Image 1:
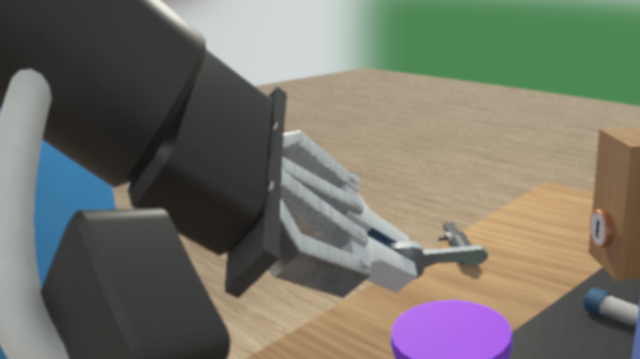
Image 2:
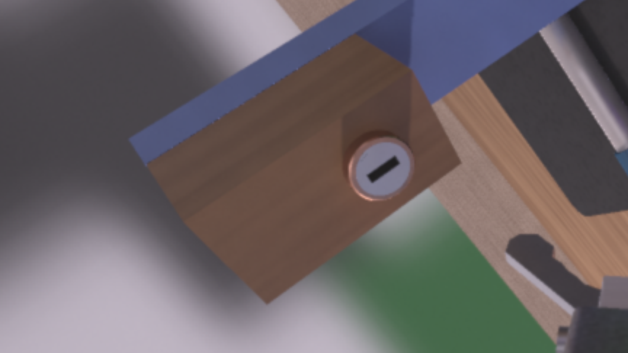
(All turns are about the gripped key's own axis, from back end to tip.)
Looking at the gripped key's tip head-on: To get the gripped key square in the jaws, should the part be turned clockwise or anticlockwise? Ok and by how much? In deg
anticlockwise, 8 degrees
